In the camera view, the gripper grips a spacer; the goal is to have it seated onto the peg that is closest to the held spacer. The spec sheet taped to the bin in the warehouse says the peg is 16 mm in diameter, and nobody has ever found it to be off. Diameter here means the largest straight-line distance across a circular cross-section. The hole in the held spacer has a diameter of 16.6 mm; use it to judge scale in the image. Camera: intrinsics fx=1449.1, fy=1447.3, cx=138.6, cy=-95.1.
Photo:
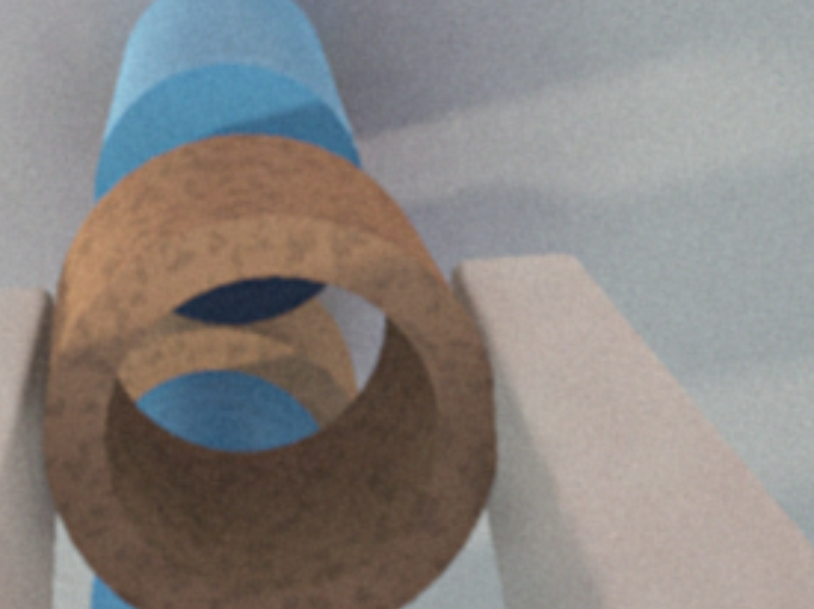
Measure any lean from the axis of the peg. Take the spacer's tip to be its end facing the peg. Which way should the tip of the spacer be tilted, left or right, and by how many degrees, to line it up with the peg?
Right, 4 degrees

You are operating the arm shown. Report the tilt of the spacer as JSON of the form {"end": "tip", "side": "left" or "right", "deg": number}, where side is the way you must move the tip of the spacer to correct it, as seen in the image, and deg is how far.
{"end": "tip", "side": "right", "deg": 4}

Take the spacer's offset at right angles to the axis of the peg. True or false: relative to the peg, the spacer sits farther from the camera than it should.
True

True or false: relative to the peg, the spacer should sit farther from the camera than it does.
False

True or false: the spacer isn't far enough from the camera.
False
